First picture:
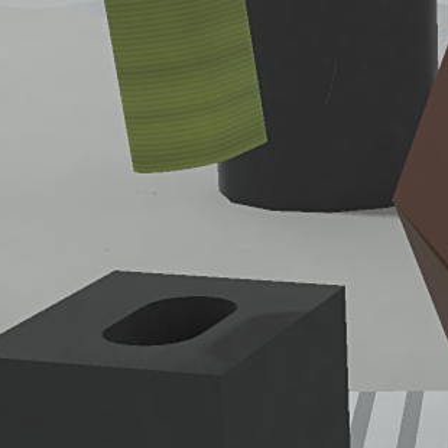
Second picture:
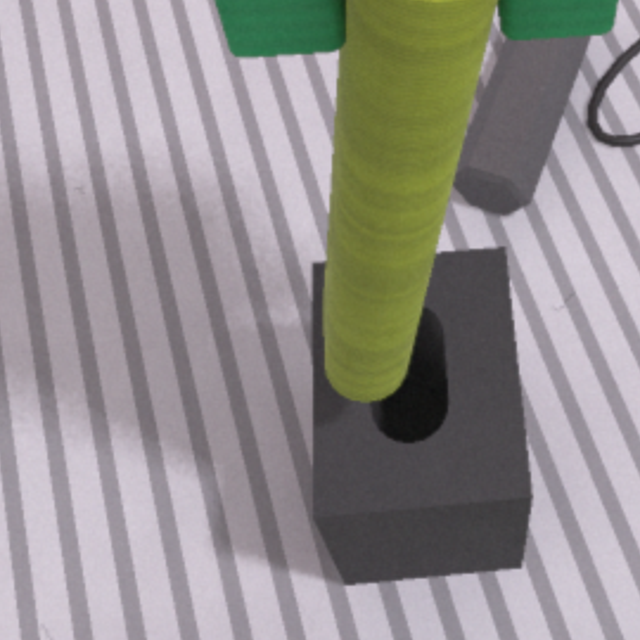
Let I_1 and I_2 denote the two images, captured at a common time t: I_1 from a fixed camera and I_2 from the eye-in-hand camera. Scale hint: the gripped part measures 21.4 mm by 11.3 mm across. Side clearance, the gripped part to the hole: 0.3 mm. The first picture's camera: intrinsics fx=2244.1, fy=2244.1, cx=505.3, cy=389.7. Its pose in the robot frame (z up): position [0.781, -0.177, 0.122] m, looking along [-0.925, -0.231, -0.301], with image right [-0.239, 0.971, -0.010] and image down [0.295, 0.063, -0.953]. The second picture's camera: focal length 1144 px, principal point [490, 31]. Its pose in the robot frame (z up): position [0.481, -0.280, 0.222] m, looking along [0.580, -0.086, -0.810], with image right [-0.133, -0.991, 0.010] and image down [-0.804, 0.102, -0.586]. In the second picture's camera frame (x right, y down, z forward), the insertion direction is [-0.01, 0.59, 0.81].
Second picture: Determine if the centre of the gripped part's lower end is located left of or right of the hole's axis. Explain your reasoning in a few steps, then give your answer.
Tip at [365, 324], hole at [408, 370]
Gap along the axis ≈ 20.0 mm
Pushed straight in, it lands at [375, 373]
Its miss has a component of 32.5 px left
Scale that way ≈ 6.62 px/mm
Offset = 32.5 / 6.62 = 4.9 mm
Final answer: left

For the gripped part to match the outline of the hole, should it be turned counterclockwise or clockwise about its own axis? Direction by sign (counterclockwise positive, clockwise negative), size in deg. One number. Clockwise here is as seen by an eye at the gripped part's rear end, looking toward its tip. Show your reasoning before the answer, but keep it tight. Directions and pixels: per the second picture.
Across its tip, its midline runs from [324, 325] to [406, 323]
Matched to the hole, that would run from [324, 325] to [406, 322]
So it's rolled about 0°
Final answer: 0

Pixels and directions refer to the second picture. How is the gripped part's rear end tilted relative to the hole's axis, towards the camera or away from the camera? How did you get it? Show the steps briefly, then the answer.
If it were straight, the gripped part would be seen about 22° from end-on
It's seen about 21° from end-on
Its rear end leans 22 - 21 = 1° towards the camera, so its tip points away from the camera
Final answer: towards
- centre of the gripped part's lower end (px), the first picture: [201, 155]
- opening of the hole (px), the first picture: [171, 320]
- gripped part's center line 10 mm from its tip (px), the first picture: [187, 68]
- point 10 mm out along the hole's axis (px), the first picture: [166, 237]
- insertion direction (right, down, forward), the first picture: [0.01, 0.95, 0.30]
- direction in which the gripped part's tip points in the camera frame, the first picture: [0.13, 0.96, 0.25]
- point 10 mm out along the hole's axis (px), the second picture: [404, 346]
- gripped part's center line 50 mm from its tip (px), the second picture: [391, 145]
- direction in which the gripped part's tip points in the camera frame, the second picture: [-0.14, 0.57, 0.81]
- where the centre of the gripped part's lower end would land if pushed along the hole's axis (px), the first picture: [210, 322]
